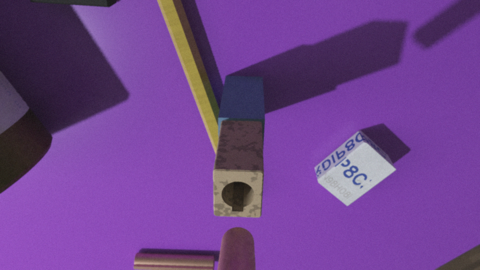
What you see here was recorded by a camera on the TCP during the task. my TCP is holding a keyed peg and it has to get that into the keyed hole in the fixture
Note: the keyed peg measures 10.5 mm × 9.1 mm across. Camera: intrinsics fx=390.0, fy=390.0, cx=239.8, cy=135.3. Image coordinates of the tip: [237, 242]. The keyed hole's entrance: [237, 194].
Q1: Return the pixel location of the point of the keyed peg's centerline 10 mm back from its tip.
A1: [237, 258]
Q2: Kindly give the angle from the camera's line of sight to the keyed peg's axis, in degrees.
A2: 23
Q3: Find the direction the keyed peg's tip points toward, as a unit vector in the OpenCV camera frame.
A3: [0.01, -0.13, 0.99]
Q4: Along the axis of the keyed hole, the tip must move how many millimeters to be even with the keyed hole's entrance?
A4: 17 mm
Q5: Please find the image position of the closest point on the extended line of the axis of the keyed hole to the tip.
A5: [235, 232]
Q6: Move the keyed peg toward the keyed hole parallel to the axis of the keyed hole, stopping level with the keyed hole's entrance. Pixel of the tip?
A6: [239, 204]
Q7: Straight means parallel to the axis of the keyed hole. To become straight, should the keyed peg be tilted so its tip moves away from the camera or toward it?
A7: It should be tilted so its tip moves toward the camera.
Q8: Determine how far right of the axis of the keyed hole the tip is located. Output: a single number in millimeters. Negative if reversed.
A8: 1
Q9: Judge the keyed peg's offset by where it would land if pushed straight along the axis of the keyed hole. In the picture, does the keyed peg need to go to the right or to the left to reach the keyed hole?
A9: It needs to go to the left.
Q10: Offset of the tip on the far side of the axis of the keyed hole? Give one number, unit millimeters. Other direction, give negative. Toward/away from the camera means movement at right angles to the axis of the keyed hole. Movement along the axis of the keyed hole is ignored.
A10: 4
